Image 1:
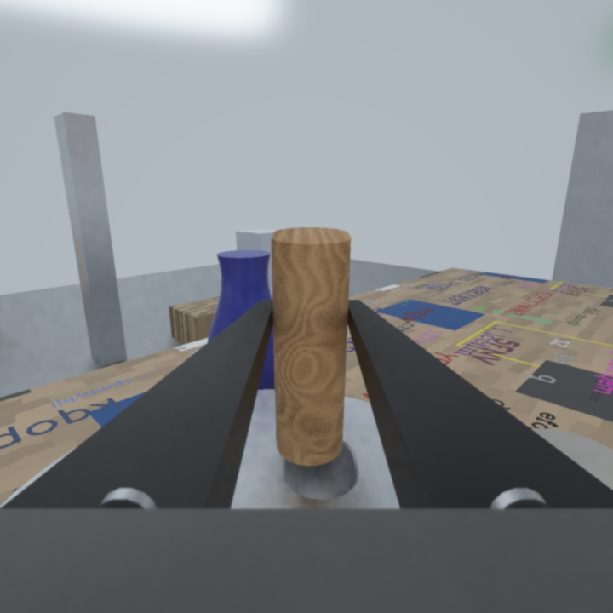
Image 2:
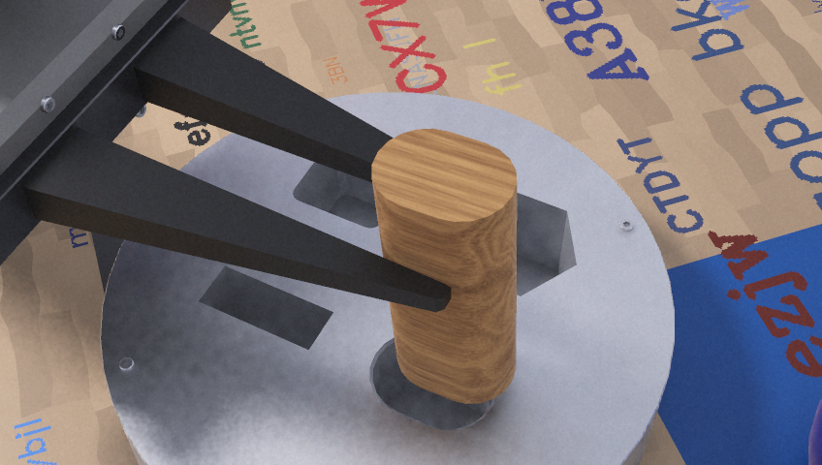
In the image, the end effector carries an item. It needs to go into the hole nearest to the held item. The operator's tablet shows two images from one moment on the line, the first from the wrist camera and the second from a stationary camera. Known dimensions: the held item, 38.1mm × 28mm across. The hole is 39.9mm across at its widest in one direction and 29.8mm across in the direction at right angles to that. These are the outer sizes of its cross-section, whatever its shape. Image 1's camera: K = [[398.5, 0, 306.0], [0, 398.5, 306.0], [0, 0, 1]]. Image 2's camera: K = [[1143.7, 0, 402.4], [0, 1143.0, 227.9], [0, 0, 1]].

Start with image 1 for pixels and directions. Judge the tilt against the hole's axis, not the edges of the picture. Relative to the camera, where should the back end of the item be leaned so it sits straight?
Away from the camera
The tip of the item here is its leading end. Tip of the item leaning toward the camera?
No
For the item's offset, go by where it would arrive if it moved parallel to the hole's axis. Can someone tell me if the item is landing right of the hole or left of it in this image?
It's landing left of it.
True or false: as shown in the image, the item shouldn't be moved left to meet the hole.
True
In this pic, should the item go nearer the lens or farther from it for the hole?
Nearer
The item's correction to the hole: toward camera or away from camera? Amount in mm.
Toward camera, 5.7 mm.
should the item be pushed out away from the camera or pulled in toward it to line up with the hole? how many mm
pulled in toward the camera, 5.7 mm
